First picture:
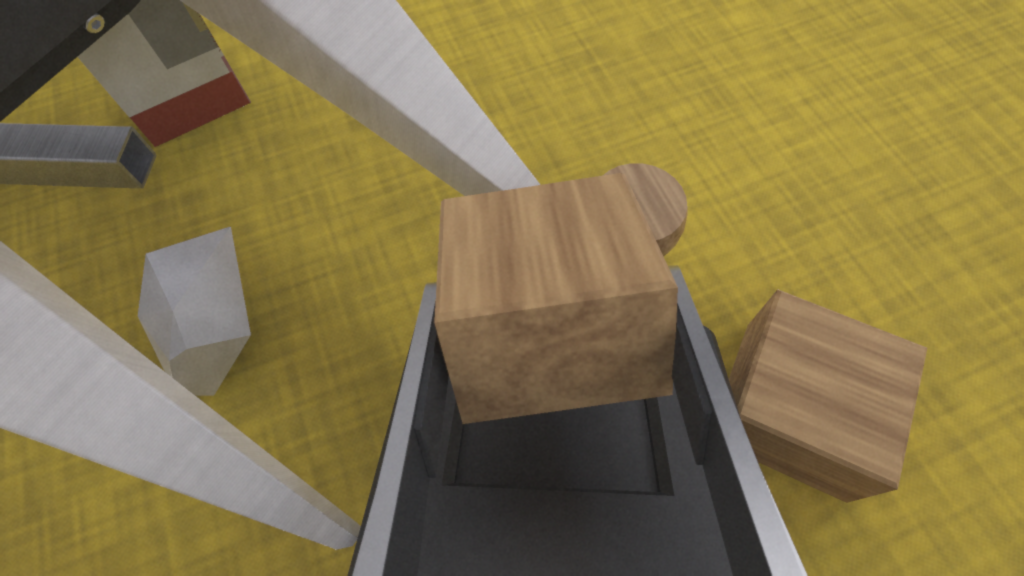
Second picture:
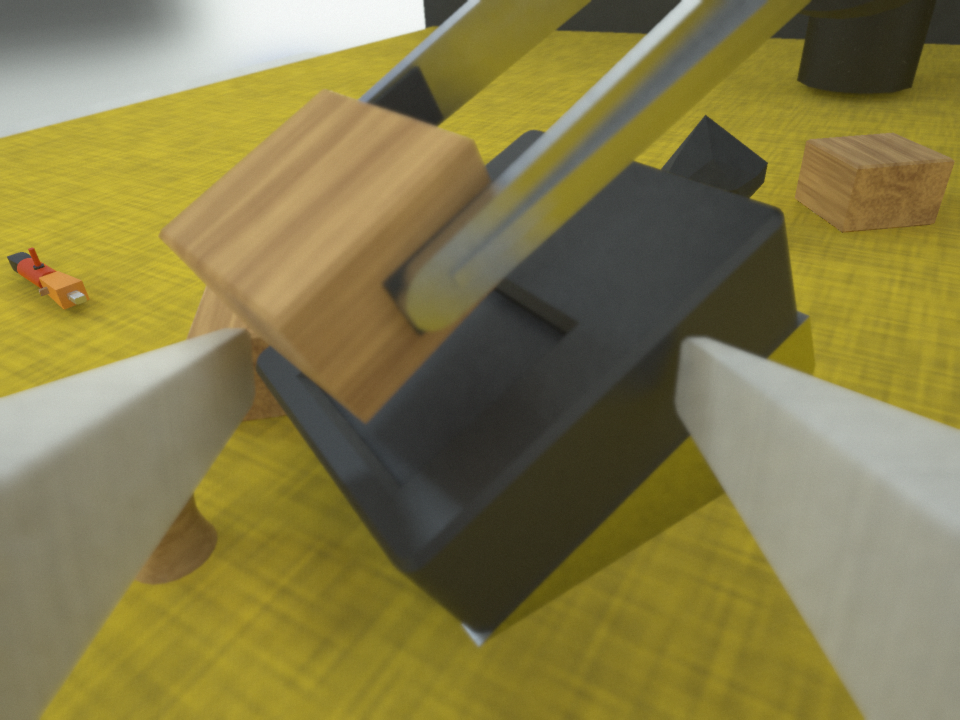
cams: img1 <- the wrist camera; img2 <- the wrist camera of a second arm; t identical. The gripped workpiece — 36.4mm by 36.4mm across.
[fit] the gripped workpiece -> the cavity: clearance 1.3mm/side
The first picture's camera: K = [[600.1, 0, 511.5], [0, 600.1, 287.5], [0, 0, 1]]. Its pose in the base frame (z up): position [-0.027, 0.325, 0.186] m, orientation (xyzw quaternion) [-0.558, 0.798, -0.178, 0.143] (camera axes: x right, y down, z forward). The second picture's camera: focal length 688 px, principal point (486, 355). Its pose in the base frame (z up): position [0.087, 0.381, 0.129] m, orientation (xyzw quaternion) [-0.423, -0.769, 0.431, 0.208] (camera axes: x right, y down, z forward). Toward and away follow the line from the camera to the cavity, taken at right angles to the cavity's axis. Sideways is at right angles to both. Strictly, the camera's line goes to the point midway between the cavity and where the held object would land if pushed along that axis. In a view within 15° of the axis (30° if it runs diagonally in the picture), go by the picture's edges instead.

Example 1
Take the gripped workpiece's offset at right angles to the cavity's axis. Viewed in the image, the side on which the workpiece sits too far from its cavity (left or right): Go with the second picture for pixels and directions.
Left
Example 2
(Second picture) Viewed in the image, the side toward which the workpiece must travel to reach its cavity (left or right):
Right
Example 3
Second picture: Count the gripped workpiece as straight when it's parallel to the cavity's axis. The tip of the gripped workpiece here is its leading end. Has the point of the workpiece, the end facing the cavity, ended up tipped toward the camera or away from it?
Away from it
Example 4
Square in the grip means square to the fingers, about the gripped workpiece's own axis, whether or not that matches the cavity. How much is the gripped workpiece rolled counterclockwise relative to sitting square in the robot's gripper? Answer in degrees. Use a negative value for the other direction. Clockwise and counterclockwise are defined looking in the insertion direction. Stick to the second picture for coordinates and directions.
4
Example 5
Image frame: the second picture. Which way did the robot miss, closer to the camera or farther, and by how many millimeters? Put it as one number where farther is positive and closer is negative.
-1.2 mm
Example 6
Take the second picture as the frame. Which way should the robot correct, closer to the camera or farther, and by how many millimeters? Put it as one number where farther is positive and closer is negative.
+1.2 mm
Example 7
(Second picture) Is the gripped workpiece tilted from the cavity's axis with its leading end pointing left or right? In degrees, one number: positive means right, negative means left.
-1
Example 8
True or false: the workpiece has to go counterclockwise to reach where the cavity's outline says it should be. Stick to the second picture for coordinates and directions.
False.
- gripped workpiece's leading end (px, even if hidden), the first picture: (554, 341)
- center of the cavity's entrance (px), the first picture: (556, 401)
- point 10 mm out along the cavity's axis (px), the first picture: (558, 368)
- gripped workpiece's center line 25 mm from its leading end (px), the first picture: (542, 236)
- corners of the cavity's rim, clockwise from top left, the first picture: (474, 335), (638, 341), (662, 486), (453, 476)
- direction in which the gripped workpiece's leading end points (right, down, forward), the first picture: [0.13, 0.78, 0.61]
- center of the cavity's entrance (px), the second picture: (425, 351)
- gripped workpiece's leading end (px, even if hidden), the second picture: (380, 297)
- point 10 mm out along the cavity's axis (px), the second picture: (399, 317)
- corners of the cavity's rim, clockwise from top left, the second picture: (307, 374), (448, 253), (564, 325), (394, 481)
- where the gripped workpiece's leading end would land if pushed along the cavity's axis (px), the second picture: (425, 357)
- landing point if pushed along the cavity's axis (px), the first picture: (551, 398)
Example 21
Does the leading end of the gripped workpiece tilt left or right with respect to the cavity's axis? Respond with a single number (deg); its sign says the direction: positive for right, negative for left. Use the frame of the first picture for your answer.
7
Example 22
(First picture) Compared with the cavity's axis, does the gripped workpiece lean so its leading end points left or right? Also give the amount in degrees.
right, 7°
